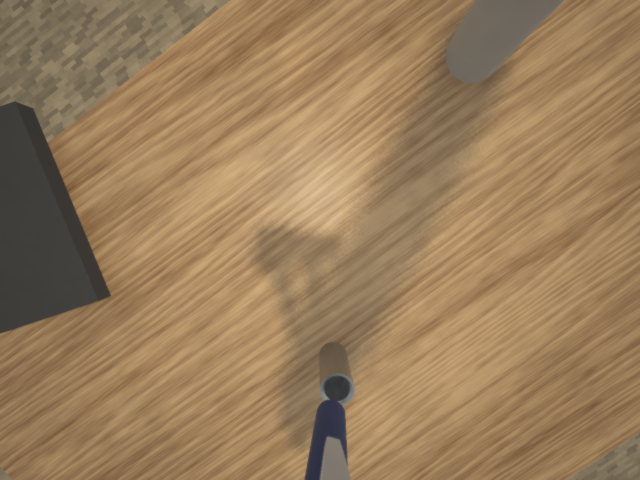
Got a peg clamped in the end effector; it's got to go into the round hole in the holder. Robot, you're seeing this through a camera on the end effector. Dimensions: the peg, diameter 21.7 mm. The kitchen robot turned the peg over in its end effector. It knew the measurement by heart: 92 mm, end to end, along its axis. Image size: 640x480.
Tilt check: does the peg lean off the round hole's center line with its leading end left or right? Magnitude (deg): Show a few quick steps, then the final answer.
Leading end at (330, 413)
30 mm back along its center line: (329, 435)
If it were straight, that would be at (333, 446)
The difference has a component of 2.8 px left
At about 1.56 px/mm, that's 2.8 / 1.56 = 1.8 mm
Its tail end leans asin(1.8 / 30) = 3° that way, so its leading end points right
So: 3 deg right
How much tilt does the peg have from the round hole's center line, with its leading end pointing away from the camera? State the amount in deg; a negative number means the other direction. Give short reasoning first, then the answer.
If it were straight, the peg would be seen about 37° from end-on
It's seen about 23° from end-on
Its tail end leans 37 - 23 = 14° towards the camera, so its leading end points away from the camera
So: 14
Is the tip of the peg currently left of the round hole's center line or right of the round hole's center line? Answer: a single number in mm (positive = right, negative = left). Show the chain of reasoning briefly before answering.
Leading end at (330, 413), round hole at (337, 390)
Gap along the axis ≈ 24.8 mm
Pushed straight in, it lands at (329, 392)
Its miss has a component of 8.2 px left
Scale that way ≈ 1.2 px/mm
Offset = 8.2 / 1.2 = 6.8 mm
So: -6.8
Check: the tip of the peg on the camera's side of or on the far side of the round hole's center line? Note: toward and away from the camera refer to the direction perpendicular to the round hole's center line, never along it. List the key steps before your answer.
Leading end at (330, 413), round hole at (337, 390)
Gap along the axis ≈ 24.8 mm
Pushed straight in, it lands at (329, 392)
Its miss has a component of 1.9 px away from the camera
Scale that way ≈ 1.13 px/mm
Offset = 1.9 / 1.13 = 1.7 mm
So: far side
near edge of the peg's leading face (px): (329, 401)
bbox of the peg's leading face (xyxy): [319, 401, 342, 426]
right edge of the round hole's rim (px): (350, 388)
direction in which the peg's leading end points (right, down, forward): [0.07, 0.15, 0.99]
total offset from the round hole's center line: 7.0 mm
